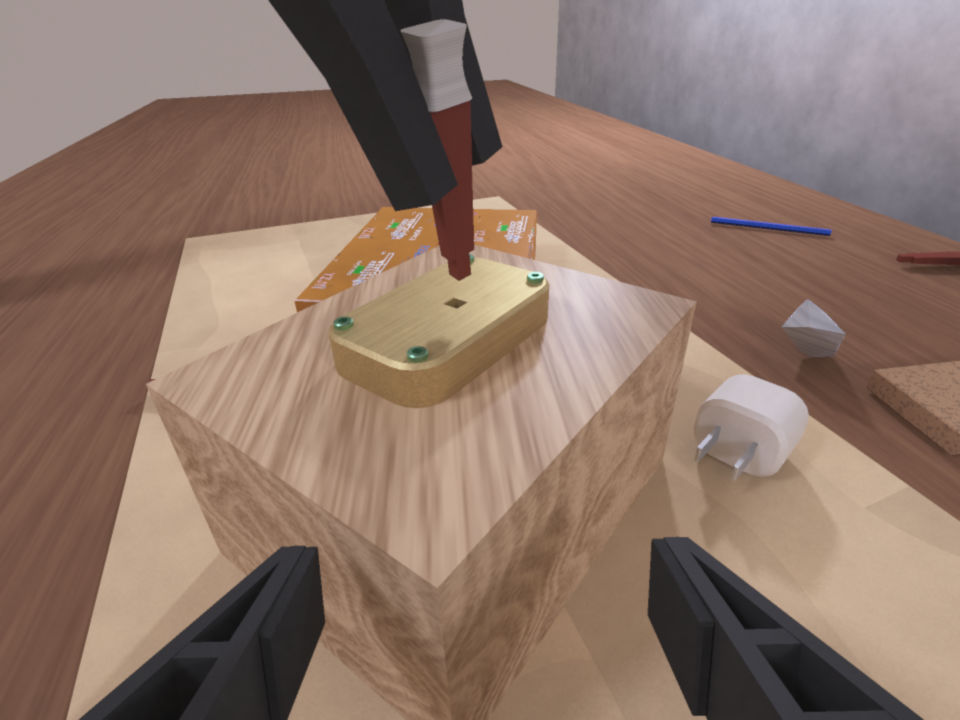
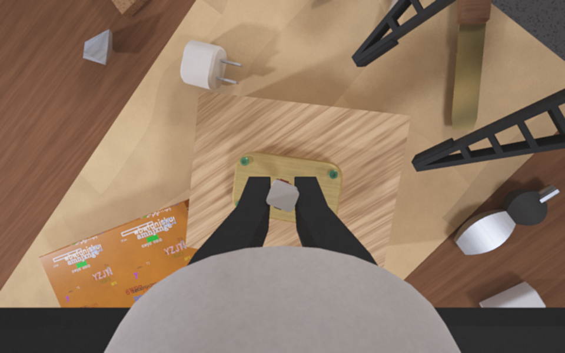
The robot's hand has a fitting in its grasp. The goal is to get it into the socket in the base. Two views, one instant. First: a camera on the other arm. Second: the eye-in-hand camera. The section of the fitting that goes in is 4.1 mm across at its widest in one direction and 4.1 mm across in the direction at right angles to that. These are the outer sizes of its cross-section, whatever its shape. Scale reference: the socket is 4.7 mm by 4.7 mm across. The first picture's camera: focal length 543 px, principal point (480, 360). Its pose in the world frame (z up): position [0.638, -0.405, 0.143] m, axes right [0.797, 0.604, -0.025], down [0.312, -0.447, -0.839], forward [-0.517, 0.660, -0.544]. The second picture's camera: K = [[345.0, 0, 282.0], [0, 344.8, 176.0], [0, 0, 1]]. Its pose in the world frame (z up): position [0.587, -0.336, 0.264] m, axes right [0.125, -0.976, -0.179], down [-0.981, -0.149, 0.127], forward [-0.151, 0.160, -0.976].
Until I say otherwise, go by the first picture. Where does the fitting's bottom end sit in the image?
(460, 275)

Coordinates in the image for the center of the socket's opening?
(455, 302)

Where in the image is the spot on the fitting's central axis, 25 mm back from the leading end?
(450, 182)

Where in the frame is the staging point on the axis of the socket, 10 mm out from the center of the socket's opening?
(453, 267)

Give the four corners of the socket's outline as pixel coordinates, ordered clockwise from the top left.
(443, 303), (454, 297), (468, 301), (457, 308)

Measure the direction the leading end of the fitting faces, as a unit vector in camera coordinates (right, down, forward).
[0.06, 0.72, 0.69]

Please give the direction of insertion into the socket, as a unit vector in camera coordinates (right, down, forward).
[0.03, 0.84, 0.54]

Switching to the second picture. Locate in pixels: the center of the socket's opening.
(284, 184)

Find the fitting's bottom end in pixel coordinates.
(282, 183)

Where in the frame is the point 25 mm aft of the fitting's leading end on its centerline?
(282, 188)

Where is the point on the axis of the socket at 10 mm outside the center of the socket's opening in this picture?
(281, 187)

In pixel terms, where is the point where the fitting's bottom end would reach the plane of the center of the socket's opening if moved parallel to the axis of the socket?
(285, 181)

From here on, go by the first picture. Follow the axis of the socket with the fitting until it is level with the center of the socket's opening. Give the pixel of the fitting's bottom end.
(461, 305)

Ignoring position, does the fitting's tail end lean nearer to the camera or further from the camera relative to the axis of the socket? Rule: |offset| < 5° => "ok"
Nearer

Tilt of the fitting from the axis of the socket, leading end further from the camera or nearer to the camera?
Further

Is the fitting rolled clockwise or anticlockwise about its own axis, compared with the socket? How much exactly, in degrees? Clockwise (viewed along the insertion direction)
Unclear from this view: somewhere between 37° clockwise and 7° clockwise. I'd look again from closer, or from another side.

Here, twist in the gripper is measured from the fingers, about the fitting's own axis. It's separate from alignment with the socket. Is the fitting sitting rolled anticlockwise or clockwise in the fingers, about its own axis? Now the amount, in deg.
Hard to tell from this view: somewhere between 36° clockwise and 6° clockwise. I'd look again from closer, or from another side.

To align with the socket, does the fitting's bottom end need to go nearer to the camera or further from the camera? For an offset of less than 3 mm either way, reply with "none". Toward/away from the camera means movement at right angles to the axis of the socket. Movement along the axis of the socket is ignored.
none

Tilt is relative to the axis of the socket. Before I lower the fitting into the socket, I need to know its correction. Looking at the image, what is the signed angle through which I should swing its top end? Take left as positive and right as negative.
-3°

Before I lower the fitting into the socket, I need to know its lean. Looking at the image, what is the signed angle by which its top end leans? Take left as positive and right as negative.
3°

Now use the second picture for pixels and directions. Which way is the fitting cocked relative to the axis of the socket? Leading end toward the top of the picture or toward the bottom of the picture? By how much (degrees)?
Down, 3°

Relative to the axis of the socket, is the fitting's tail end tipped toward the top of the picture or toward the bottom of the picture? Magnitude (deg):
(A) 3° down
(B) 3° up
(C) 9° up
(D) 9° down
B

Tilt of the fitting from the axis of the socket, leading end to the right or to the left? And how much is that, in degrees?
Left, 10°

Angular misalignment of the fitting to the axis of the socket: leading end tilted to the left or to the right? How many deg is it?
Left, 10°
